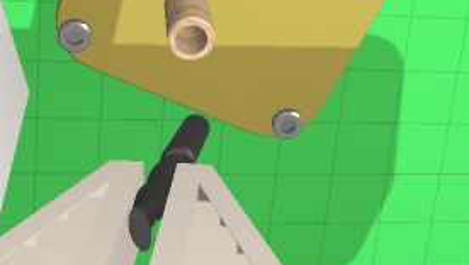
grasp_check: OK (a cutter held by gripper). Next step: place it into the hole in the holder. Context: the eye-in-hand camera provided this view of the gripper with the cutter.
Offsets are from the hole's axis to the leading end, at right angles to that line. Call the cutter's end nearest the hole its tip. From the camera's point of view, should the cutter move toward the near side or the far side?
Toward the near side.
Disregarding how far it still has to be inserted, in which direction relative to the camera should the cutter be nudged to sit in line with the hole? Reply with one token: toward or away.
toward
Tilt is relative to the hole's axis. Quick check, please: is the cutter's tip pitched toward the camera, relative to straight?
No
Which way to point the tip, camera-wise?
Toward the camera.
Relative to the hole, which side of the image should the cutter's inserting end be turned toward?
Left
